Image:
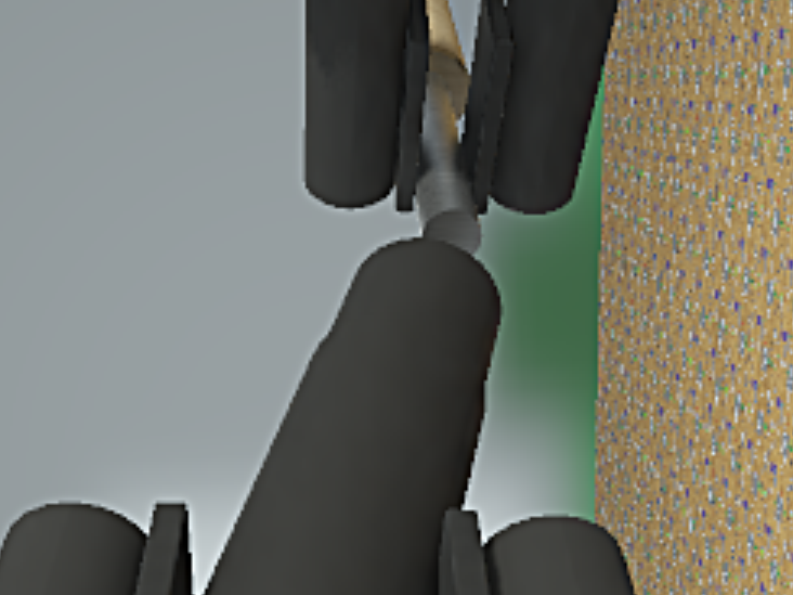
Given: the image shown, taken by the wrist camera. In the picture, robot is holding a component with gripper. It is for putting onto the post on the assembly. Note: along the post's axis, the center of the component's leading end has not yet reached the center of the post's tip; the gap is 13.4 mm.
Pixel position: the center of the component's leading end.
(425, 305)
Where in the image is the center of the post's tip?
(451, 237)
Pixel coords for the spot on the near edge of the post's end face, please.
(447, 210)
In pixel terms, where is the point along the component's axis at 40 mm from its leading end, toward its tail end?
(333, 574)
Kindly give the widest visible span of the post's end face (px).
61 px
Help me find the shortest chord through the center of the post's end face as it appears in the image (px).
54 px
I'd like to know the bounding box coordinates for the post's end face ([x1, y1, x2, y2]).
[421, 209, 481, 264]
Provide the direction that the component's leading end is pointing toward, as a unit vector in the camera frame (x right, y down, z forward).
[0.24, -0.64, 0.73]
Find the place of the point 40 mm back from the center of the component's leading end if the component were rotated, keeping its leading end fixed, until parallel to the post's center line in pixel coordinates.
(458, 570)
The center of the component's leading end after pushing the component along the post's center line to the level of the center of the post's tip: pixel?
(418, 246)
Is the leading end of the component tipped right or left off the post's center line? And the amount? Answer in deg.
Right, 14°
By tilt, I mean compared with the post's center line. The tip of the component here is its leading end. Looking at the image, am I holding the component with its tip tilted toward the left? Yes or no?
No
